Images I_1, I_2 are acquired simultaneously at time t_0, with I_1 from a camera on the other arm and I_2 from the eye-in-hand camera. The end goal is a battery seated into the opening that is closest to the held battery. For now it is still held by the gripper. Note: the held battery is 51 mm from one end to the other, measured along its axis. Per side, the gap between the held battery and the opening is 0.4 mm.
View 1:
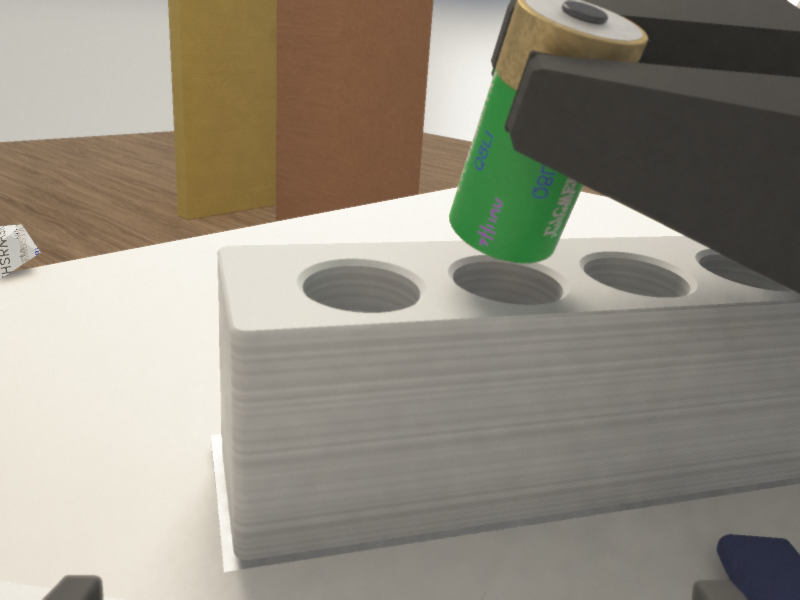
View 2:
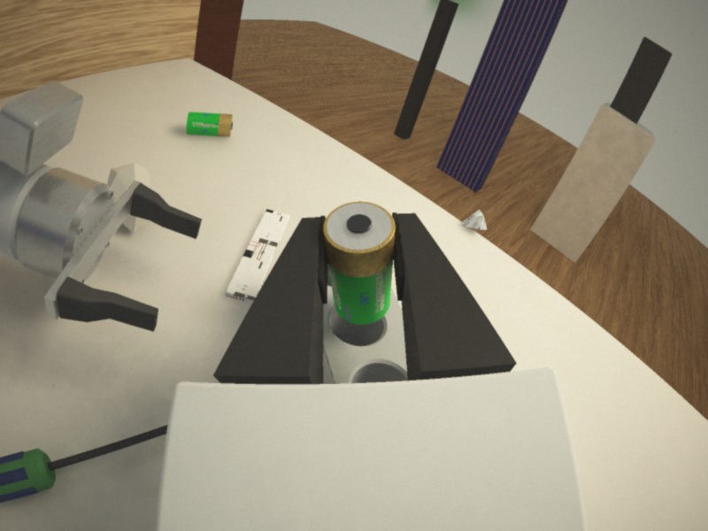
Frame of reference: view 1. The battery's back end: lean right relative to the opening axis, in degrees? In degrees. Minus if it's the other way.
+10
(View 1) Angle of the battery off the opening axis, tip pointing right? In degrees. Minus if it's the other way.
-10
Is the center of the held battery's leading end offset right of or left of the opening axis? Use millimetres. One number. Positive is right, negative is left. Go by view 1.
-3.3
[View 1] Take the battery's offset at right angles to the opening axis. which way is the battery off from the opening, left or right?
left
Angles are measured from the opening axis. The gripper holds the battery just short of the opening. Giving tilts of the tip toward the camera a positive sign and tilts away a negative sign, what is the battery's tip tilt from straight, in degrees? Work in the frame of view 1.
-11°
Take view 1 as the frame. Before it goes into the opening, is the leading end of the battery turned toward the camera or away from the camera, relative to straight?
away
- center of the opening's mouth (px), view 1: (508, 277)
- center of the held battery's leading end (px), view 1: (501, 231)
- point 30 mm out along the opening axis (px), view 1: (529, 155)
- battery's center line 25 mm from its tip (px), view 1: (538, 134)
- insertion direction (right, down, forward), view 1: [-0.09, 0.90, 0.43]
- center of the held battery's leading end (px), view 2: (362, 300)
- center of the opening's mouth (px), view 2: (357, 321)
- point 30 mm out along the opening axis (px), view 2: (370, 278)
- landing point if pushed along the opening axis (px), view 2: (357, 316)
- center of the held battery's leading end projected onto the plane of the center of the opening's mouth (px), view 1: (494, 276)
